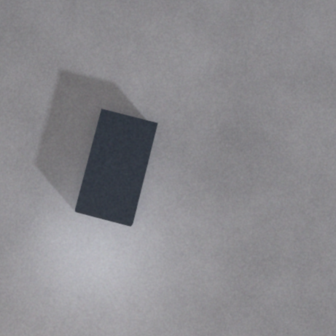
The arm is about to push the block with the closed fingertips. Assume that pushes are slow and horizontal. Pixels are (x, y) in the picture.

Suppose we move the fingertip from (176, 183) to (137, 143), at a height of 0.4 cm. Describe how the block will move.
It slides, and turns counterclockwise by about 35° (seen from above).
